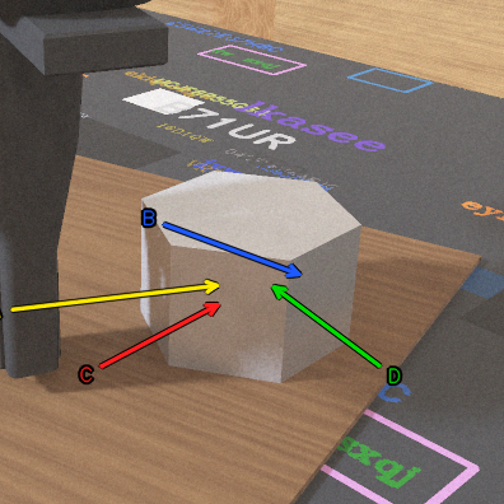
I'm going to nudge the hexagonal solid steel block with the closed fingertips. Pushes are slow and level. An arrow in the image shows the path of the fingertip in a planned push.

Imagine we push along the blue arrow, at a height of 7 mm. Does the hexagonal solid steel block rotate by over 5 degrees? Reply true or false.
true
